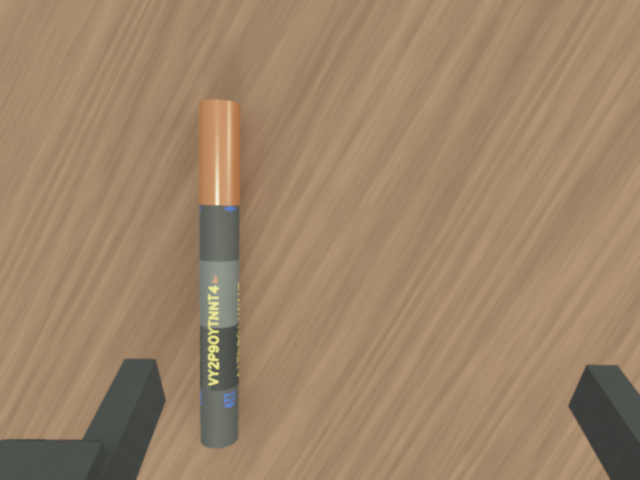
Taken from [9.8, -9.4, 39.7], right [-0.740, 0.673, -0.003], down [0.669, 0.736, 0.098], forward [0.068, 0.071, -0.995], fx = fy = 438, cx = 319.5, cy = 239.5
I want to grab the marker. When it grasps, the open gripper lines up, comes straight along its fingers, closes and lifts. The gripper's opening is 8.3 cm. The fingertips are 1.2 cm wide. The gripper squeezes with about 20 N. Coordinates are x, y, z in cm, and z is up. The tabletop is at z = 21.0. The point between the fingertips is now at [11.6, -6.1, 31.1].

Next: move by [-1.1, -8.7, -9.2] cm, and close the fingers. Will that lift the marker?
Yes

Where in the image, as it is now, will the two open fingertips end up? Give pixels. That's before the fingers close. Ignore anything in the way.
[112, 105] and [321, 107]
